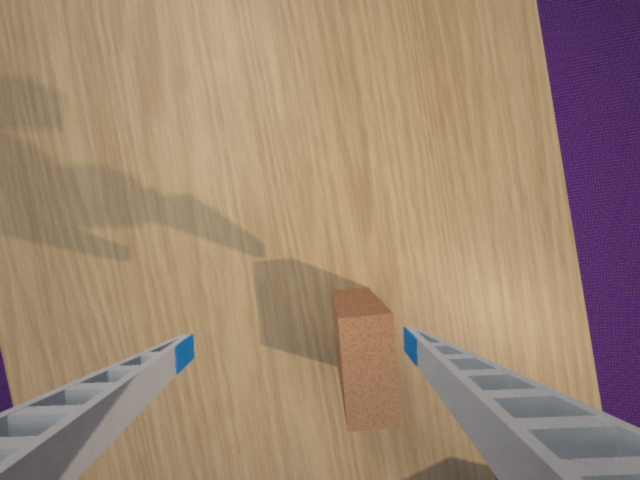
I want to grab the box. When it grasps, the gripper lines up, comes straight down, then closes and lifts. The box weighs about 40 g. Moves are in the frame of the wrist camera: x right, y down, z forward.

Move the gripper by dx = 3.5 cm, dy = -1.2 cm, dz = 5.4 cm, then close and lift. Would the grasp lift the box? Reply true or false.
false
